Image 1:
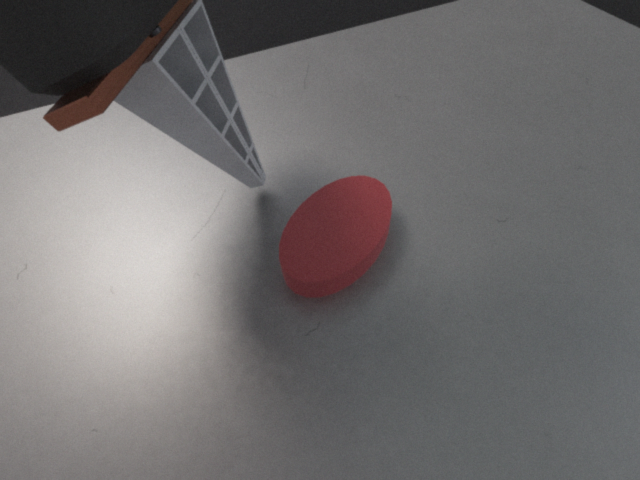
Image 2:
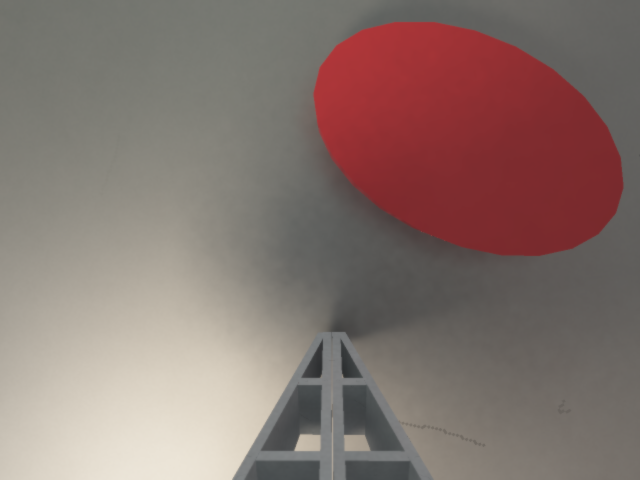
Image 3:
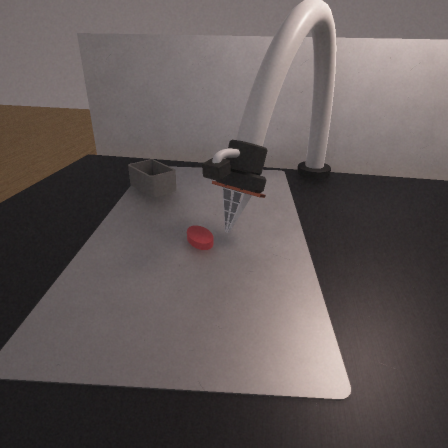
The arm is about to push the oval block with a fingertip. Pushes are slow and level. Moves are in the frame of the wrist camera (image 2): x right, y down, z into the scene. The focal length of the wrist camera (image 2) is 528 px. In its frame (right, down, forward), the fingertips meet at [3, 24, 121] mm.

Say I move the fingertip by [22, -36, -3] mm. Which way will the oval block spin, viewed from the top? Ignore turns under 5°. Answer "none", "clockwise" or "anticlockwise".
none

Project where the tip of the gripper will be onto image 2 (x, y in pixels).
[430, 188]

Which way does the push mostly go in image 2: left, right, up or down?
up

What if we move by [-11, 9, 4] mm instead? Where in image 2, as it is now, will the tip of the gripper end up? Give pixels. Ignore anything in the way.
[283, 383]

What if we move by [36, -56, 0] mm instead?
[489, 101]

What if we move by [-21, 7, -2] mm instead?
[239, 378]

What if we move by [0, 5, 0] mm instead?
[331, 368]

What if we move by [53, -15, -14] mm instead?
[597, 285]
